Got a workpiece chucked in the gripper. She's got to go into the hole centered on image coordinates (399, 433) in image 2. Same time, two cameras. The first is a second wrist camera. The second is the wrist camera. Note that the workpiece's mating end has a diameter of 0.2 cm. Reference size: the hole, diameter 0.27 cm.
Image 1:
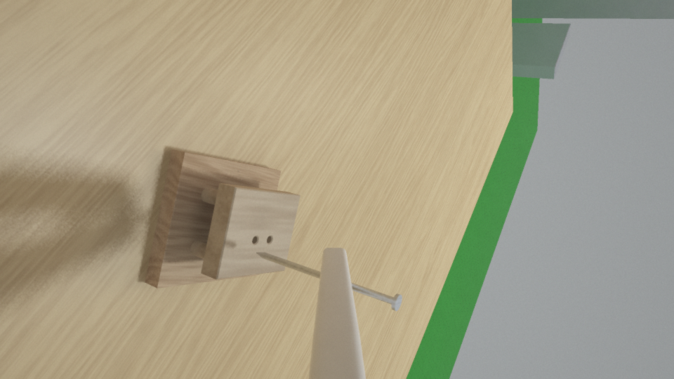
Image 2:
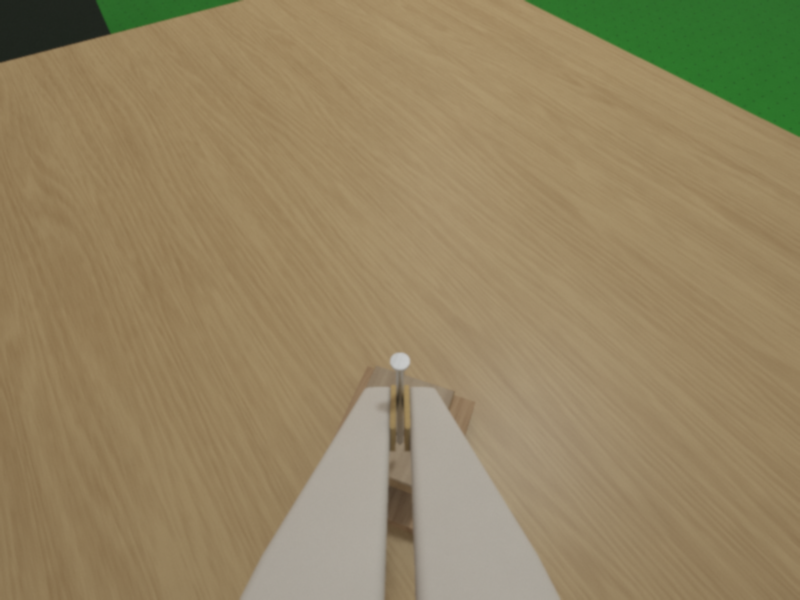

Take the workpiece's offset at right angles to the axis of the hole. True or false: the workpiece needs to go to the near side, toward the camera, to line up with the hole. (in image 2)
False

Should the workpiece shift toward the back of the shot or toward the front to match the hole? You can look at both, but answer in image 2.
Toward the back
